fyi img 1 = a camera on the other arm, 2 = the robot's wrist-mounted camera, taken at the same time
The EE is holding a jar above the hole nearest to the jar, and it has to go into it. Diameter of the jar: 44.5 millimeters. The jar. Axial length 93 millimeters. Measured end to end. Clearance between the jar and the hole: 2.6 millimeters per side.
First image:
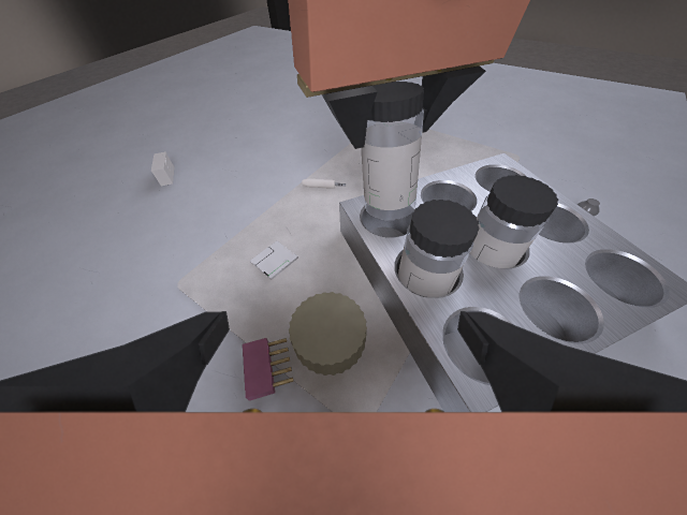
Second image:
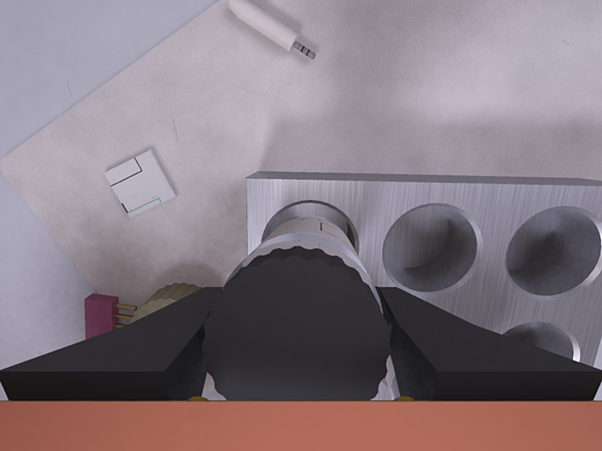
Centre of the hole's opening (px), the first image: (388, 216)
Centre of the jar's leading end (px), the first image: (389, 206)
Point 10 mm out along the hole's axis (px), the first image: (389, 208)
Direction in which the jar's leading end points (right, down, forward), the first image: [0.11, 0.70, 0.71]
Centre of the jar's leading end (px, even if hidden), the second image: (308, 258)
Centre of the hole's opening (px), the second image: (309, 248)
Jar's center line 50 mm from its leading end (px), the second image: (303, 289)
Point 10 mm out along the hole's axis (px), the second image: (309, 254)
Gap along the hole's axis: 1.3 cm
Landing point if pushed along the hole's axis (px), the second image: (308, 250)
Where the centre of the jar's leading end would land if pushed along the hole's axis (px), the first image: (388, 217)
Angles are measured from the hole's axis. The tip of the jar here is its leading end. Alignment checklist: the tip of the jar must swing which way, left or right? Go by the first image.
left
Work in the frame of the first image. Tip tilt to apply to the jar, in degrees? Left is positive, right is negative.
+6°
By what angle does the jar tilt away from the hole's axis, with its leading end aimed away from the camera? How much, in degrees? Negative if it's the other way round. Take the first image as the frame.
-5
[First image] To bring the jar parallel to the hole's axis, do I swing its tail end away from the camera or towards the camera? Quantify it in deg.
Towards, 5°
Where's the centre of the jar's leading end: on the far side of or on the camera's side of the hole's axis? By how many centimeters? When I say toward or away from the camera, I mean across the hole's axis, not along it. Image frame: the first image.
Camera's side, 0.1 cm
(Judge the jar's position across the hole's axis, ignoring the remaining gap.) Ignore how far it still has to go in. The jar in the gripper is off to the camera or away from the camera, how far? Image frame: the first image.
To the camera, 1 mm.
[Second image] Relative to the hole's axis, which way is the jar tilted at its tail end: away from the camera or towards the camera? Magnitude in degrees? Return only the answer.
Towards, 7°
